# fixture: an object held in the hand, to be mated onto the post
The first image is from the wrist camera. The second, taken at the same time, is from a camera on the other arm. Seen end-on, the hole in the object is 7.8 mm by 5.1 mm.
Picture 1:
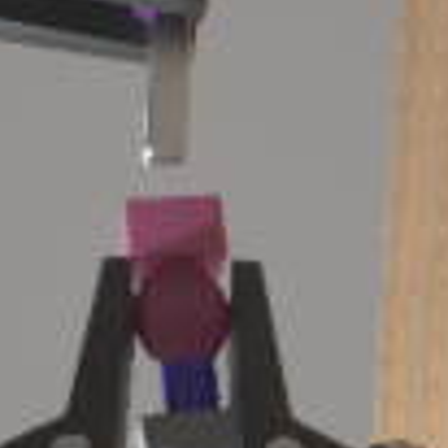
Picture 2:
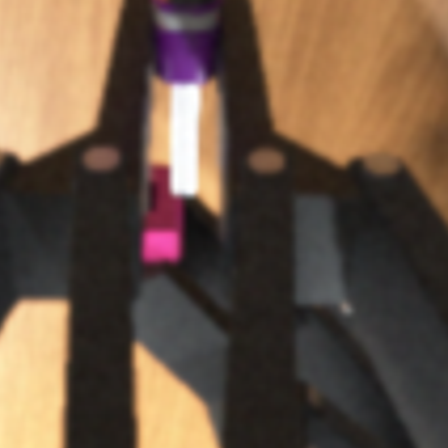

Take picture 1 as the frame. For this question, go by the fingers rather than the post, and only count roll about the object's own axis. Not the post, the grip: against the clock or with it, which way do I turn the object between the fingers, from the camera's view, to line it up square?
against

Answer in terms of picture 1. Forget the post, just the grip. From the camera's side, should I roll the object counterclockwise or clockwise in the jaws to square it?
counterclockwise

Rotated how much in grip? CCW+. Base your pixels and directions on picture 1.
-5°

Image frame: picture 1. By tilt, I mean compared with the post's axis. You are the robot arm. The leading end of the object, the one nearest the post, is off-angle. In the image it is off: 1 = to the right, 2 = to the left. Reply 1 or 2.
2

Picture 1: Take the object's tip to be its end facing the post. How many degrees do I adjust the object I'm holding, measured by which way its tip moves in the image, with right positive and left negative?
7°

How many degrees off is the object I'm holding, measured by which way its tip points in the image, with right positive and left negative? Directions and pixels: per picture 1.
-7°

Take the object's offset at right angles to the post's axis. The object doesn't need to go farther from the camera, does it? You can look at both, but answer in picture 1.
No, it doesn't.
